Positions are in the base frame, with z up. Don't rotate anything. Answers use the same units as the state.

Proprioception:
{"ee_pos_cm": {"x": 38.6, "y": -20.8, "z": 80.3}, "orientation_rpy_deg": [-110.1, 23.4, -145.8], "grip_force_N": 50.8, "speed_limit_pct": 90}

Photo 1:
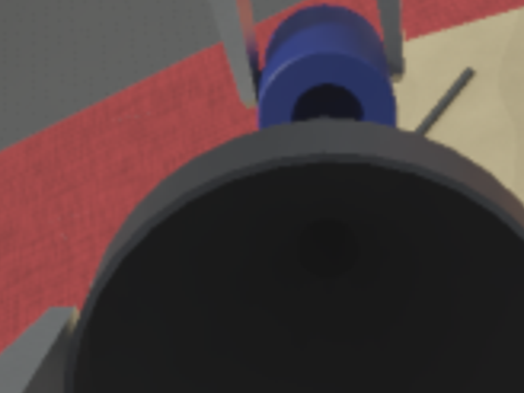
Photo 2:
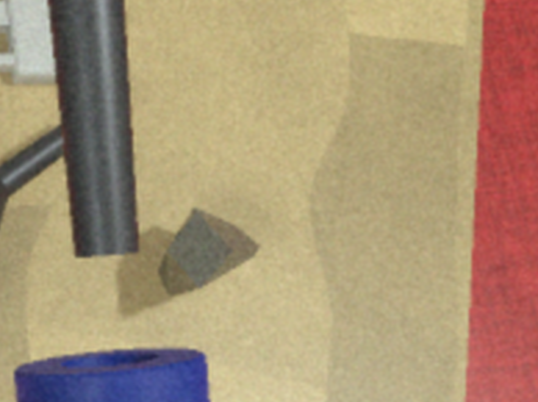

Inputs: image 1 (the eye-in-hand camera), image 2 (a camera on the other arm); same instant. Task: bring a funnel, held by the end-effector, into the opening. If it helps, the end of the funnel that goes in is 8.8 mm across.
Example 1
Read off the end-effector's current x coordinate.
38.6 cm
